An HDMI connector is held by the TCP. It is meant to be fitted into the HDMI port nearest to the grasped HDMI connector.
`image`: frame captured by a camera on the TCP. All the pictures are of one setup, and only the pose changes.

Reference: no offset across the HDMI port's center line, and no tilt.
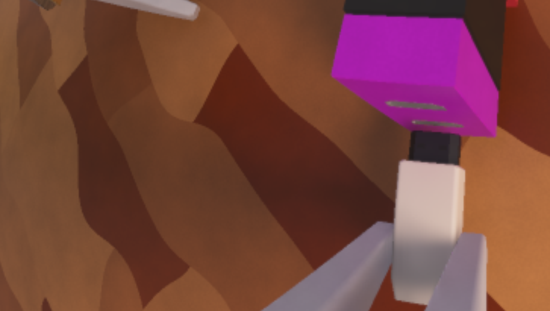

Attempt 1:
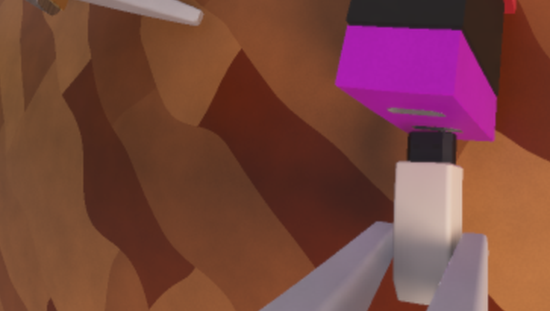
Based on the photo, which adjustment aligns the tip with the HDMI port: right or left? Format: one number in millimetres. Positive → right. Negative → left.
1.4
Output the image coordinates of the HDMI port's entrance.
(436,128)

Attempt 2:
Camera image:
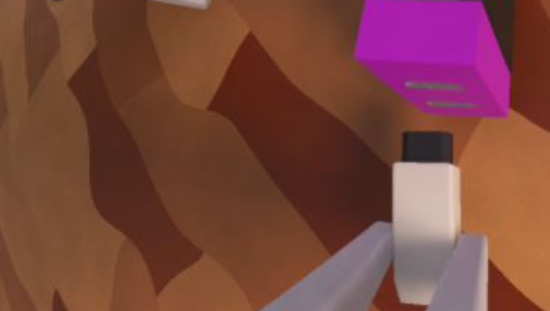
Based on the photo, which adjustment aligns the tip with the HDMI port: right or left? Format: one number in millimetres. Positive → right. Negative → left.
6.2
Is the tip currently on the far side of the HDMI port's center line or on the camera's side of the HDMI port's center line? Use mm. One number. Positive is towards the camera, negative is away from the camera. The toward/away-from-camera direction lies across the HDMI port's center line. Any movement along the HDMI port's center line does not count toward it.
2.4
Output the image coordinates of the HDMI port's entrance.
(451,104)

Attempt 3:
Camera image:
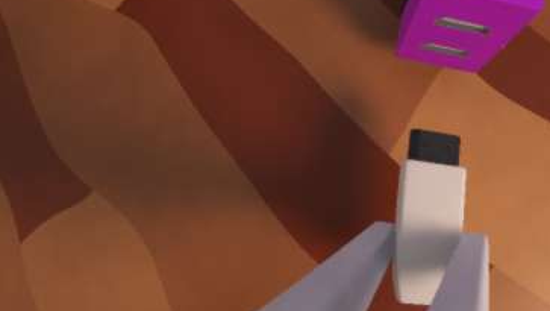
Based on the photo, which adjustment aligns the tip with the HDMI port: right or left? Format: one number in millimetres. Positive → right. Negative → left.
0.0
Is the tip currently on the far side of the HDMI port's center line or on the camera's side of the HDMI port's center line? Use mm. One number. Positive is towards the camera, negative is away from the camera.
-0.1
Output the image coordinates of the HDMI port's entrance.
(445,50)
